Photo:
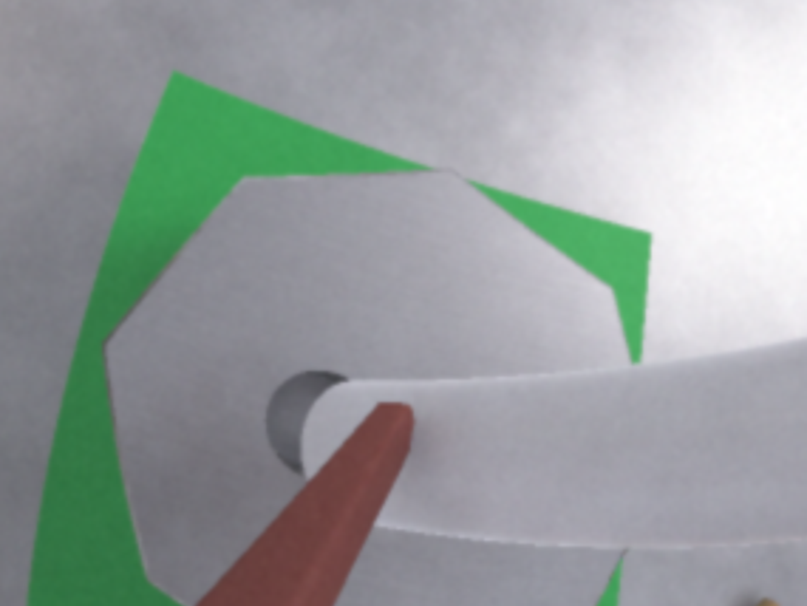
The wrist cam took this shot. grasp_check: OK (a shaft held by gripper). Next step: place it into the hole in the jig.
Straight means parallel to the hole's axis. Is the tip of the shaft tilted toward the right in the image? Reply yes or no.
no
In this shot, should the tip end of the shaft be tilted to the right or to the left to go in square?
It should be tilted to the right.
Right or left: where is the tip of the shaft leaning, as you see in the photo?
left
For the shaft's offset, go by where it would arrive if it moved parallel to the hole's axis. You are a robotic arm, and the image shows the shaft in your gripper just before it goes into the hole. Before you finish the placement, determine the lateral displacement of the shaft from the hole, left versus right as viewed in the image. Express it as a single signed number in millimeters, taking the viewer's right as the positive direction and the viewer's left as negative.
+1.9 mm
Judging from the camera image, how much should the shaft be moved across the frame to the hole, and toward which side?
1.9 mm toward the left
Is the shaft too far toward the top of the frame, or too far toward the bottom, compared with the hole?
Too far toward the bottom
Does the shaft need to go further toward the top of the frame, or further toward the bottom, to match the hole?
Further toward the top
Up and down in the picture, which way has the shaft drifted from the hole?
Down
